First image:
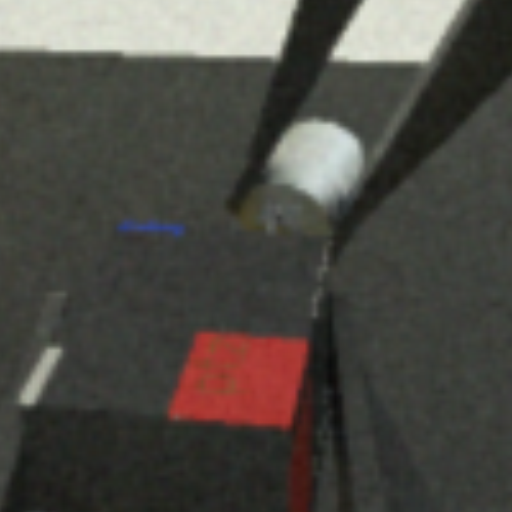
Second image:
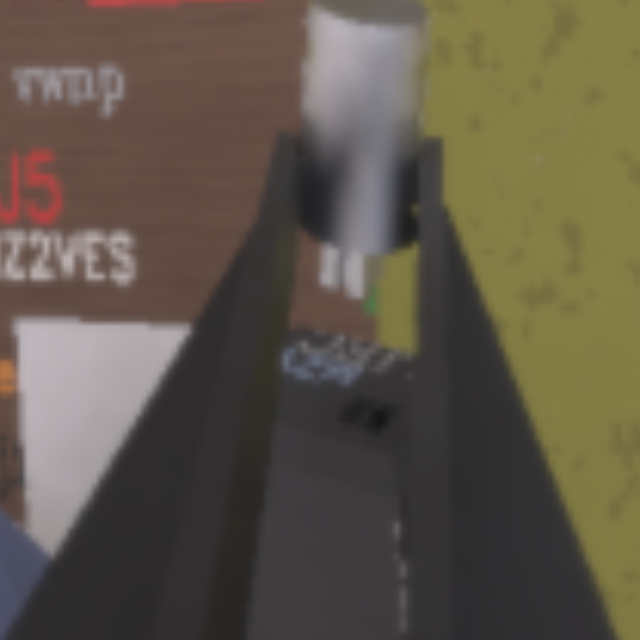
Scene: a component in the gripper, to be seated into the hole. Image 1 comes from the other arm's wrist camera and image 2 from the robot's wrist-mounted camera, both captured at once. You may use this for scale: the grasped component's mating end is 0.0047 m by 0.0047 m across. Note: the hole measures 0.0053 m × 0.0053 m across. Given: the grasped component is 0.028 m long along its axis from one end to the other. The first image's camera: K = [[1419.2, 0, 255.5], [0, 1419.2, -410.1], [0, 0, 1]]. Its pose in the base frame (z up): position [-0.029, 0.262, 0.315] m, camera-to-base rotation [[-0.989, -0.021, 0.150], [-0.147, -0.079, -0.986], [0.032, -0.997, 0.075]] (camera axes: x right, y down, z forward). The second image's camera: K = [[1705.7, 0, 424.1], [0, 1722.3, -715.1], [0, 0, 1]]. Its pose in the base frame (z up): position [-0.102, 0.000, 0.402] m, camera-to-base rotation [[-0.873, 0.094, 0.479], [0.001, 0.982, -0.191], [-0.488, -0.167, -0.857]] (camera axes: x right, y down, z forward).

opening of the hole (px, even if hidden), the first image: [269, 283]
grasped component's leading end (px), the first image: [271, 240]
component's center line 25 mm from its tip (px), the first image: [318, 159]
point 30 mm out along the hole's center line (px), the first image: [297, 185]
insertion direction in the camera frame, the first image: [-0.15, 0.00, -0.99]
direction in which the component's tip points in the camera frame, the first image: [-0.30, 0.06, -0.95]
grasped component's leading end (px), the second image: [352, 281]
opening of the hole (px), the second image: [368, 414]
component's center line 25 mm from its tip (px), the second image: [368, 31]
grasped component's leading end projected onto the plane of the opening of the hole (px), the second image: [356, 410]
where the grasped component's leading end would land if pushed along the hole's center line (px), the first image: [258, 283]

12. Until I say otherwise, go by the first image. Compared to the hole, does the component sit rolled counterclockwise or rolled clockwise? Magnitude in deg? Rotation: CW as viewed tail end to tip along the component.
Hard to tell from this view: probably between 15 deg clockwise and 18 deg counterclockwise. I'd look again from closer, or from another side.

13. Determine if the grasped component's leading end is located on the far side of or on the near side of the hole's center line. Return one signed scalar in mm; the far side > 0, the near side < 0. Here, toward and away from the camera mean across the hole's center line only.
+0.4

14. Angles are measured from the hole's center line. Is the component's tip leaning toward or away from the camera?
It's leaning away from the camera.

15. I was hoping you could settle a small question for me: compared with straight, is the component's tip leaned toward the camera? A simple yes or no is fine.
No

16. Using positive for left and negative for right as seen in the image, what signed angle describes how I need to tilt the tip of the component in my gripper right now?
-7°

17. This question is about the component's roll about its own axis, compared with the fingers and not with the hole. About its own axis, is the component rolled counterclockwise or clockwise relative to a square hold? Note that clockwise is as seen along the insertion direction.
clockwise

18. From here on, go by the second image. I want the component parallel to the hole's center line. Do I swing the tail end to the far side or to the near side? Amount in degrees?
far side, 8 deg

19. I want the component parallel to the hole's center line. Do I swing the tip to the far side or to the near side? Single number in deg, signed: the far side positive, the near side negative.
-8
